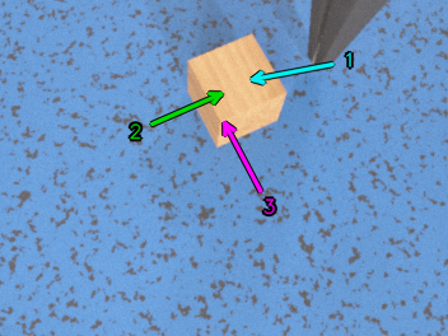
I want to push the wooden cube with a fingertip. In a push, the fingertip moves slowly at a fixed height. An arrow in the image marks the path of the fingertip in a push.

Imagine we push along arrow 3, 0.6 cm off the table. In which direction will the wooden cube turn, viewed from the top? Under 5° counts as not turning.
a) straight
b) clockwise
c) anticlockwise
b
